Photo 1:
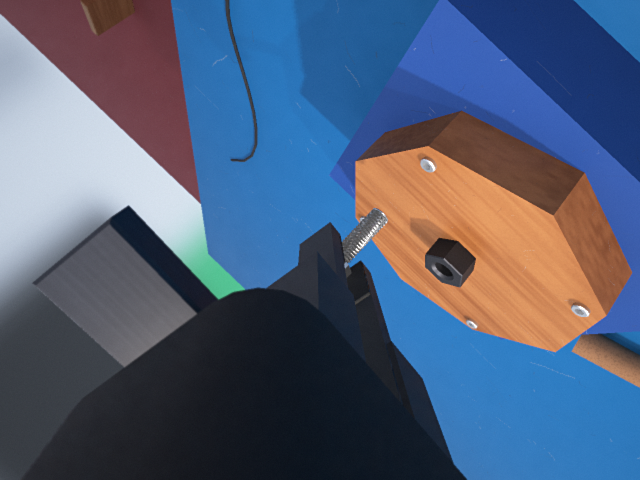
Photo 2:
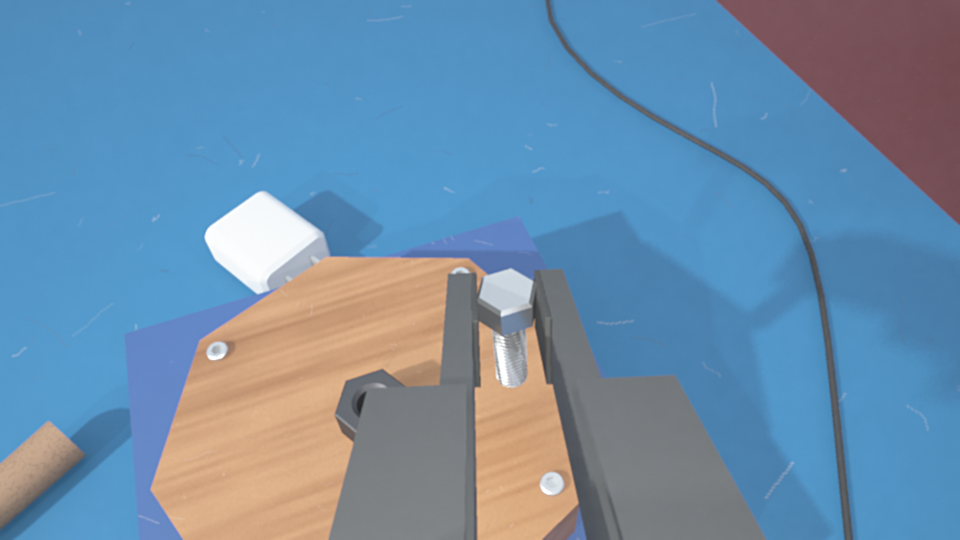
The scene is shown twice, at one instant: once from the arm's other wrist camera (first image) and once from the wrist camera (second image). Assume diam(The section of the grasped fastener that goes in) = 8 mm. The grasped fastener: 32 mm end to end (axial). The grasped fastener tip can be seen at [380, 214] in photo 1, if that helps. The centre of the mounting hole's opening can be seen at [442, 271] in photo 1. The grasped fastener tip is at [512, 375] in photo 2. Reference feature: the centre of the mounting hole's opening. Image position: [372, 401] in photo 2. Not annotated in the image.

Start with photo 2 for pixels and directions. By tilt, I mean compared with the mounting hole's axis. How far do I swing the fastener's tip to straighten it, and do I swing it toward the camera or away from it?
5°, away from the camera

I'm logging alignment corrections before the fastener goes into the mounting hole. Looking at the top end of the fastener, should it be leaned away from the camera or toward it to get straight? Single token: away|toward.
toward

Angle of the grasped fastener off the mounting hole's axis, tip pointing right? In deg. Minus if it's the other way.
1
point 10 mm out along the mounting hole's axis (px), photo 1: [428, 288]
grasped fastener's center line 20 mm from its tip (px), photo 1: [346, 250]
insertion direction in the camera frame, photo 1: [0.66, -0.68, 0.33]
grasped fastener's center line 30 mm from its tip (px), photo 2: [506, 296]
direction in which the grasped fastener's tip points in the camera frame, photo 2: [0.07, 0.68, 0.73]
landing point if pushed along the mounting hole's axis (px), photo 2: [512, 385]
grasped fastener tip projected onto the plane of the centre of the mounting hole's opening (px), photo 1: [388, 206]
